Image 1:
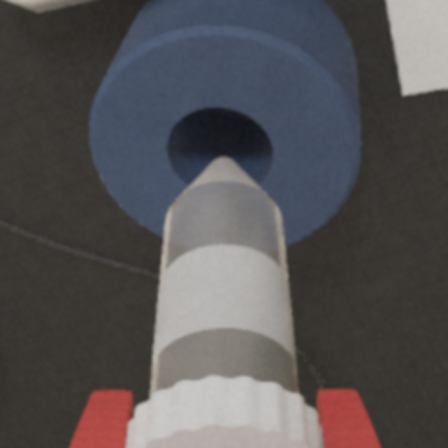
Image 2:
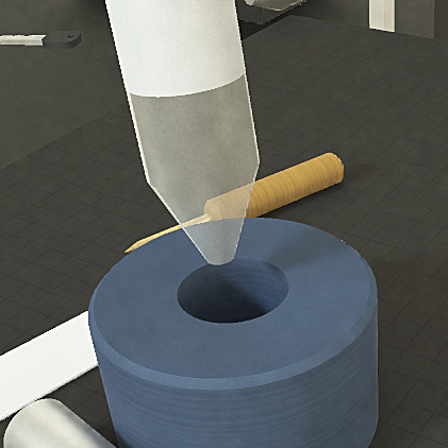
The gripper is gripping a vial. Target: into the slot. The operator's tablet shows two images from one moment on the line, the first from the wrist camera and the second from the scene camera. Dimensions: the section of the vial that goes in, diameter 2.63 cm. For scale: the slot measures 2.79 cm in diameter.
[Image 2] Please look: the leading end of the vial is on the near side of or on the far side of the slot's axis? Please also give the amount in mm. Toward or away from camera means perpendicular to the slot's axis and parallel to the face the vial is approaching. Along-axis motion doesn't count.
1.4 mm to the far side
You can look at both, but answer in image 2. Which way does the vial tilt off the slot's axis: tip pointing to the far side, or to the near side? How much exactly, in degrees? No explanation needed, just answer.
6° to the near side
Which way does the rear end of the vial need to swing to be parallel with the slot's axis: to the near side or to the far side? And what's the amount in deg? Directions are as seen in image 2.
6° to the near side
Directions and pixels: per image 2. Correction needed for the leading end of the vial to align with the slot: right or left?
right
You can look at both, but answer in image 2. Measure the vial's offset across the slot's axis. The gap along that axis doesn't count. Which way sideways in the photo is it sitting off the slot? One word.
left
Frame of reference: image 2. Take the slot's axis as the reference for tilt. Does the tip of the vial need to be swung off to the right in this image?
No.
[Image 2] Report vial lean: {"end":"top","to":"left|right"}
{"end":"top","to":"left"}
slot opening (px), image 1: x=219, y=153
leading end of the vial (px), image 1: x=223, y=168
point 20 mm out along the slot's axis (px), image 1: x=209, y=199
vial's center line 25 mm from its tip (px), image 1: x=223, y=231
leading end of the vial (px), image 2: x=220, y=258
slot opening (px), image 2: x=233, y=289
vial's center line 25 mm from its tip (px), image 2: x=202, y=163
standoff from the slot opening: 8.6 mm
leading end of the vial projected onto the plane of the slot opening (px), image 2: x=224, y=287
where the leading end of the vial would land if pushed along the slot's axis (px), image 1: x=227, y=149
